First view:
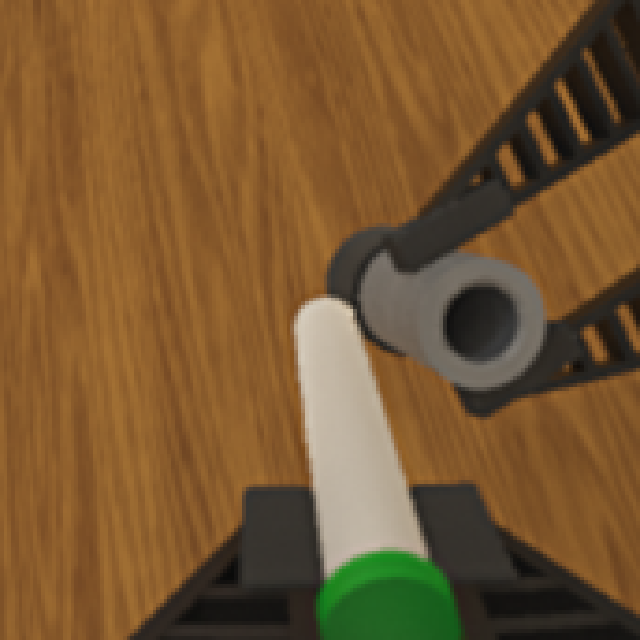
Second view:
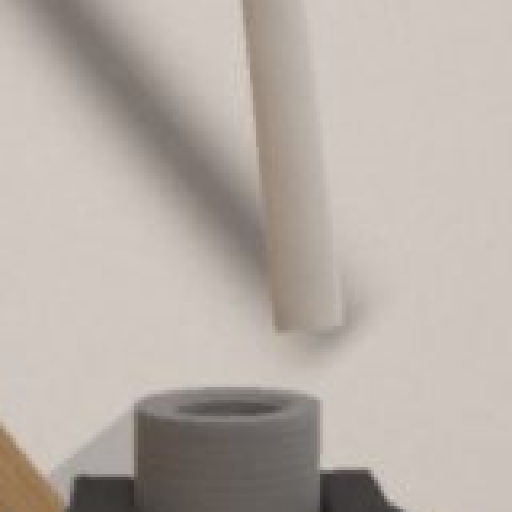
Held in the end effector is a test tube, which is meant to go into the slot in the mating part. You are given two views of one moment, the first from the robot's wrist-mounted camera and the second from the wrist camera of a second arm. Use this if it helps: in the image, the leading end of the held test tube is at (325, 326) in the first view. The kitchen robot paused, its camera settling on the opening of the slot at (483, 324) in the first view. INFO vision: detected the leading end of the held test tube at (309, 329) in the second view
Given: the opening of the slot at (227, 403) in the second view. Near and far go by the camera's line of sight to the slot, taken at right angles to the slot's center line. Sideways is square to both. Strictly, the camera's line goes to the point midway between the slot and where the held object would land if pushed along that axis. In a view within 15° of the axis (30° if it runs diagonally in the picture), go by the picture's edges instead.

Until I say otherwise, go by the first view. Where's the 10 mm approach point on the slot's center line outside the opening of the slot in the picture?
(504, 332)
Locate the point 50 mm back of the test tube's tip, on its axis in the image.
(350, 447)
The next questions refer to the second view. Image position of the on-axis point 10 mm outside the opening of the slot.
(227, 315)
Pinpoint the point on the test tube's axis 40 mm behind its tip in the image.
(278, 42)
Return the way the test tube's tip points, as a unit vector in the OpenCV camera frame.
[0.07, 0.95, -0.32]
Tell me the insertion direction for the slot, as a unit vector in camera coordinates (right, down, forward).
[0.01, 0.99, -0.14]
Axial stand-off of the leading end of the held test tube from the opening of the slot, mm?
5 mm
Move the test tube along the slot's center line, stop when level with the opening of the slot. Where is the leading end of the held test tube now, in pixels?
(309, 367)
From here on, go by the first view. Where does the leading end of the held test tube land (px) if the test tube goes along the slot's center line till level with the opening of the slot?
(318, 321)
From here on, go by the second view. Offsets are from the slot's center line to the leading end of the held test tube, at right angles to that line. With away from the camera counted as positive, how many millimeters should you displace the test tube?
-24 mm
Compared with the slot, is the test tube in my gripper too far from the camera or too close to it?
It's too far from the camera.
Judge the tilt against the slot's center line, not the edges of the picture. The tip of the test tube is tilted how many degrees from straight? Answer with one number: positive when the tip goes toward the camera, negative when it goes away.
+10°
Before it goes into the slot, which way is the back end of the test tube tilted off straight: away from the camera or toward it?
The back end is tilted 10° away from the camera.
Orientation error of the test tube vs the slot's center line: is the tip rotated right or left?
Right
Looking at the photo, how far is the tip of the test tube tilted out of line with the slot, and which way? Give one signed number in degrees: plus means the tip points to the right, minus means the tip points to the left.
5°
